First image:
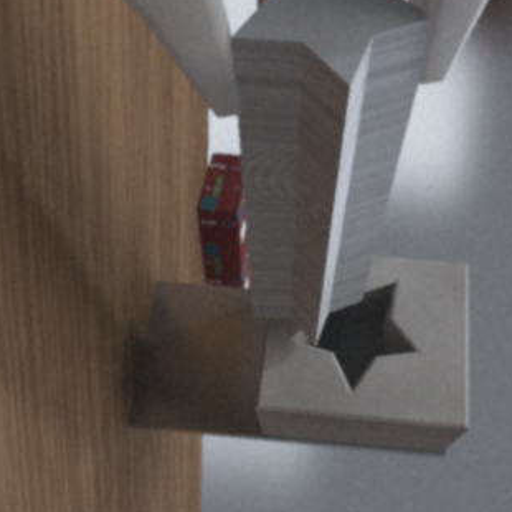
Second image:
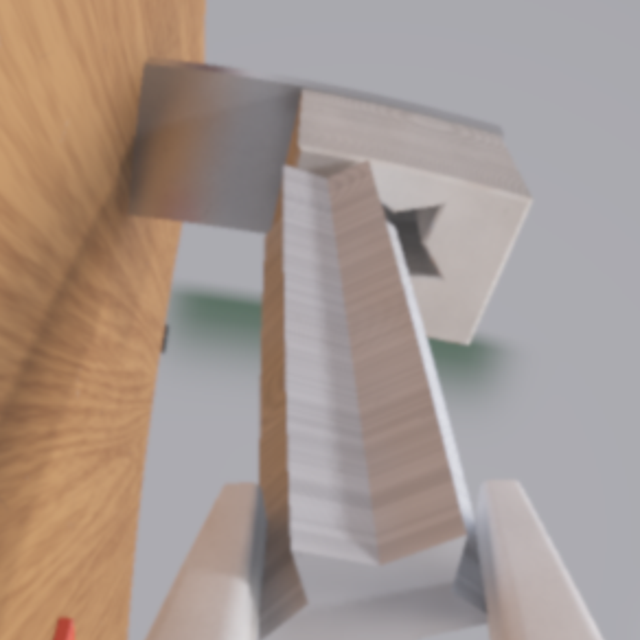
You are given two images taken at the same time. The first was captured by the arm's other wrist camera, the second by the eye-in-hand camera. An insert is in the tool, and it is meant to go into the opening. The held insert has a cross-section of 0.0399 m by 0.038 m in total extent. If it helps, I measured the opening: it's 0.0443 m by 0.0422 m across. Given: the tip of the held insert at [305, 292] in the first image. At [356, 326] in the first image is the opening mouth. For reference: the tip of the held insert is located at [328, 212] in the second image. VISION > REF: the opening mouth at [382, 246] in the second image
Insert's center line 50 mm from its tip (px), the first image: [310, 228]
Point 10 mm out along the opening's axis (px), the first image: [357, 317]
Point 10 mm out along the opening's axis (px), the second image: [384, 263]
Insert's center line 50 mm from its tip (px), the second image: [339, 296]
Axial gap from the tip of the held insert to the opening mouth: 3.2 mm
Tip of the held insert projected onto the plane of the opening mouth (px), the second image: [328, 208]
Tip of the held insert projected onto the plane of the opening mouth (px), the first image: [305, 295]
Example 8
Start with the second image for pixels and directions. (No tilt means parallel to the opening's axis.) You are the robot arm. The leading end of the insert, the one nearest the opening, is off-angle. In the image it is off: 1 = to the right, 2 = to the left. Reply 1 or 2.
2
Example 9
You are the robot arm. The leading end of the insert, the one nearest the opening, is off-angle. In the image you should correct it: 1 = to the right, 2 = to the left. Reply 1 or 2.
1
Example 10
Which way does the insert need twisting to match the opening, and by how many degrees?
Clockwise, 15°
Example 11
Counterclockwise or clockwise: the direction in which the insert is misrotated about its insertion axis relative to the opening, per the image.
counterclockwise
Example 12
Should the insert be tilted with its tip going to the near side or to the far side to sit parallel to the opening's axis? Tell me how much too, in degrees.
Near side, 3°
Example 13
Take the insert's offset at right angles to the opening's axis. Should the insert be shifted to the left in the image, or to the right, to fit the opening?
It should be shifted to the right.
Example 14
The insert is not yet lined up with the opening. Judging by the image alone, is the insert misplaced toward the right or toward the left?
Toward the left
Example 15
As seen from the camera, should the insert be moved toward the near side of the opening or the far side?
far
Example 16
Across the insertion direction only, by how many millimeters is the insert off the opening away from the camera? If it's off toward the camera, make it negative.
-15.6 mm
